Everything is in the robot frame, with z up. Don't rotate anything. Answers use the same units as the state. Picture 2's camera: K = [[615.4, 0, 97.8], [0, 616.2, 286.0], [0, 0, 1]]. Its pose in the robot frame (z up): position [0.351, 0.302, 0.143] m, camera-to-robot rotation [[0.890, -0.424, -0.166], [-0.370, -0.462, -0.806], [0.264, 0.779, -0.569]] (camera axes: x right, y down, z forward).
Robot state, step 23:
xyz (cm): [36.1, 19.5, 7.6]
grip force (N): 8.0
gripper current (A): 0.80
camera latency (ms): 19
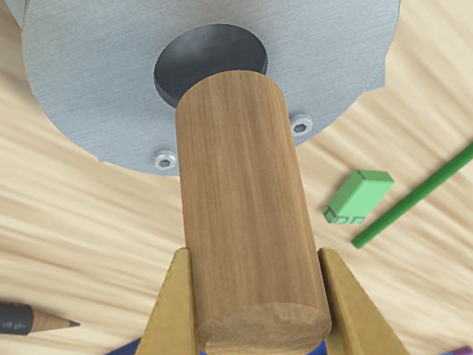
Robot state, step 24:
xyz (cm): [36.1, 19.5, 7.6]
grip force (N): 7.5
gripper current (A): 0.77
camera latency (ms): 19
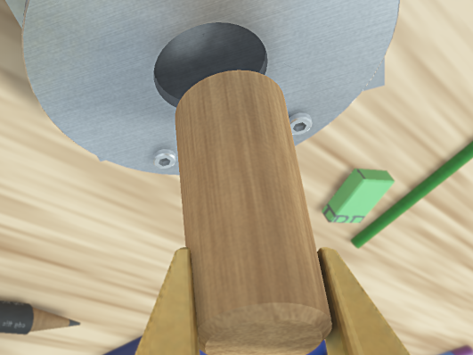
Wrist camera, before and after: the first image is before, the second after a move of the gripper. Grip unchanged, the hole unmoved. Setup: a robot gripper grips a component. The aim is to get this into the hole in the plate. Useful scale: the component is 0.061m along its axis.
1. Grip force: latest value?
7.5 N
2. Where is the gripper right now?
[36.1, 19.5, 7.6]
